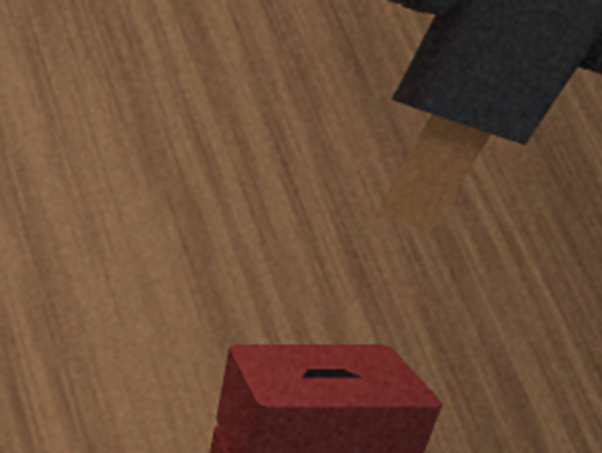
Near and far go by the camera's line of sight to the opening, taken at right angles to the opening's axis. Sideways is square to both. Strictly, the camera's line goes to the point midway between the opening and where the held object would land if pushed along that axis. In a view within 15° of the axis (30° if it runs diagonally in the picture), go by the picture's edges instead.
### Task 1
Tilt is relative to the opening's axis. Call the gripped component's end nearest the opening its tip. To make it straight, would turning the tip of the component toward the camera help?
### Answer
No
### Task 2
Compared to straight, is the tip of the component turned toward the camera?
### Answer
Yes
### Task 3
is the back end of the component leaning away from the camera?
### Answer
yes
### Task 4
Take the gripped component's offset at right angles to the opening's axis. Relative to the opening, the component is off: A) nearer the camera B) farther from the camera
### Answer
A
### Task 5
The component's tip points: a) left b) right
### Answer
a
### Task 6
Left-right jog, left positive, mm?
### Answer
2.2 mm
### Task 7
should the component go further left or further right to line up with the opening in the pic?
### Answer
further left
